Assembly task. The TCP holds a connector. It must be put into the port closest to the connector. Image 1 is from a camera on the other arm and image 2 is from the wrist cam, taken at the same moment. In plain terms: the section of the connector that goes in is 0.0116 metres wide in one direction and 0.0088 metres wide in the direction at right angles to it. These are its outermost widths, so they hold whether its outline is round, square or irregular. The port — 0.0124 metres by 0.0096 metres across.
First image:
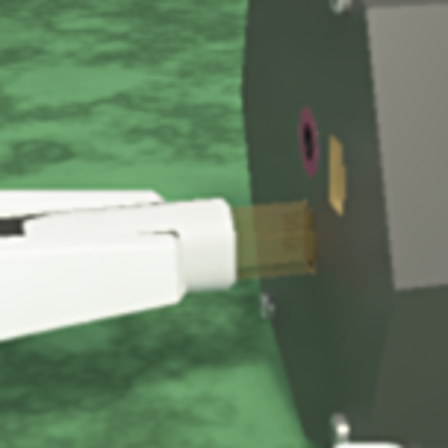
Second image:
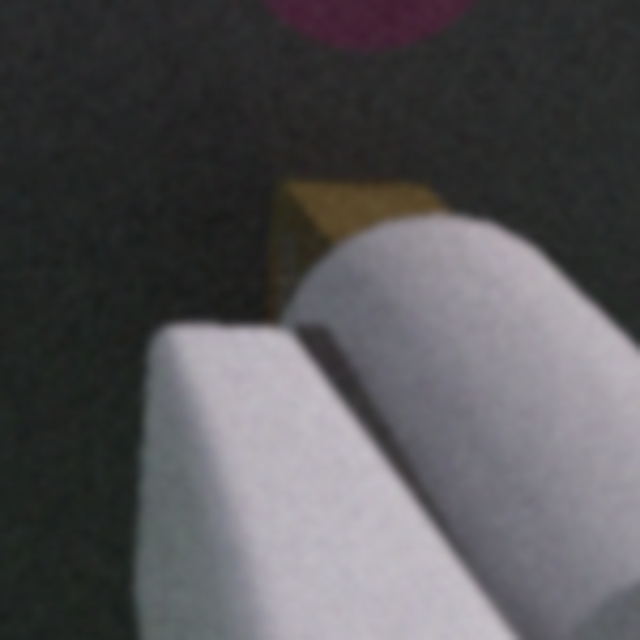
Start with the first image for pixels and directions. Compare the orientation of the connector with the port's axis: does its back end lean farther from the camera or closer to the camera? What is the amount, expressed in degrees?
0°
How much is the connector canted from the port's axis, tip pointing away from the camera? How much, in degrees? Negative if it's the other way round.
0
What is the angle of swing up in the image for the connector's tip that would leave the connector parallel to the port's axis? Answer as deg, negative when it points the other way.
0
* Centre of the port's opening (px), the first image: [309, 238]
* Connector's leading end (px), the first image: [308, 236]
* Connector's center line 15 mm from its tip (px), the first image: [228, 244]
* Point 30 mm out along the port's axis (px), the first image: [146, 254]
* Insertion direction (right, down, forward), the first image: [0.96, -0.09, 0.27]
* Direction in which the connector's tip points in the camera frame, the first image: [0.96, -0.08, 0.27]
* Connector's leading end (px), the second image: [345, 304]
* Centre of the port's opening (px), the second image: [345, 309]
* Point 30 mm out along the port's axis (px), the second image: [520, 550]
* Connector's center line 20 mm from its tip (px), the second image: [452, 448]
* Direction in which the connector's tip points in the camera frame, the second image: [-0.04, -0.13, 0.99]
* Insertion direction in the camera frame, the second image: [-0.04, -0.14, 0.99]
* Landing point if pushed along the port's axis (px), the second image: [344, 303]
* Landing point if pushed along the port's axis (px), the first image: [309, 236]
